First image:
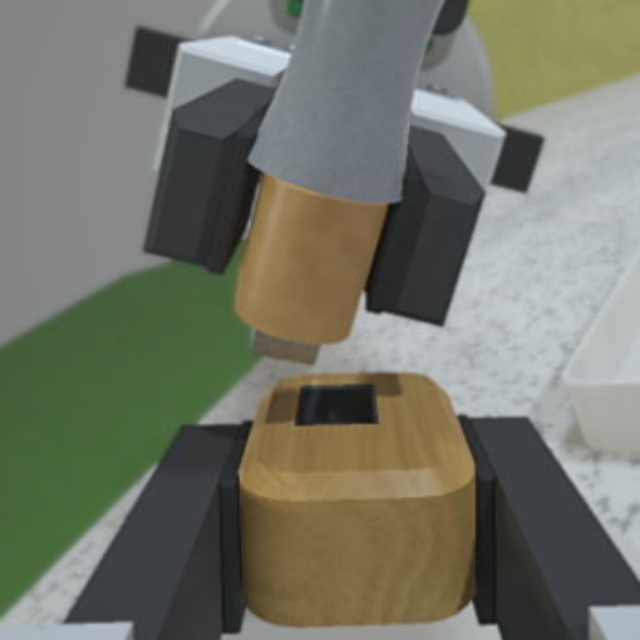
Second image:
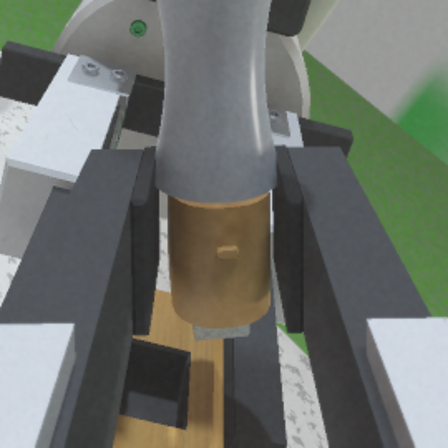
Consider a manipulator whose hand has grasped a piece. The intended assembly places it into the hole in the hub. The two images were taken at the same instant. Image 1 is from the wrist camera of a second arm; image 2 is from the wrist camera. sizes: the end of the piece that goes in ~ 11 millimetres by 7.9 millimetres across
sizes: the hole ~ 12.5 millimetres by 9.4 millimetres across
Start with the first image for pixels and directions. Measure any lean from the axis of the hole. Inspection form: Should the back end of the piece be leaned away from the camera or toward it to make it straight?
The back end should be leaned 9° away from the camera.
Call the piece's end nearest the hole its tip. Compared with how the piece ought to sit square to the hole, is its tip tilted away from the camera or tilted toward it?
Away from the camera
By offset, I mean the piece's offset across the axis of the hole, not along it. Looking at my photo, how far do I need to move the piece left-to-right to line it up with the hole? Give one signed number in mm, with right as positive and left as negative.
+6.9 mm
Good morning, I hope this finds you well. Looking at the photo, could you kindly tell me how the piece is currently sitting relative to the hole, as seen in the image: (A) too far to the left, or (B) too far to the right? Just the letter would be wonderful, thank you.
A
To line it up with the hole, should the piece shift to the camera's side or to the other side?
the other side
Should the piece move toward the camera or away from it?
away
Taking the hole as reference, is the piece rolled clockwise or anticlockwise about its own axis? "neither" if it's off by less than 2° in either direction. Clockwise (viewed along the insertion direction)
anticlockwise
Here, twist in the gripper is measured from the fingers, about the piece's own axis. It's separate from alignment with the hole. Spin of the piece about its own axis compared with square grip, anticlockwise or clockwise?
anticlockwise
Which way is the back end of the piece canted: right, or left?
It's canted right.
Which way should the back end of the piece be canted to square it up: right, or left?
It should be canted left.
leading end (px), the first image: (281, 339)
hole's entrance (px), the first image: (337, 403)
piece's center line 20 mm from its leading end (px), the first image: (321, 189)
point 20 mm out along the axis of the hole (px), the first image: (334, 253)
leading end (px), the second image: (217, 315)
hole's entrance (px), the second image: (154, 380)
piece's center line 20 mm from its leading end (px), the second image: (215, 185)
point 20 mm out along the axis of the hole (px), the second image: (190, 264)
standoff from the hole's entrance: 9.9 mm
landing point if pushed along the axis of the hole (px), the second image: (199, 369)
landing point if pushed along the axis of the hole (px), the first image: (283, 416)
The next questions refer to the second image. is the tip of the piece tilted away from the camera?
no
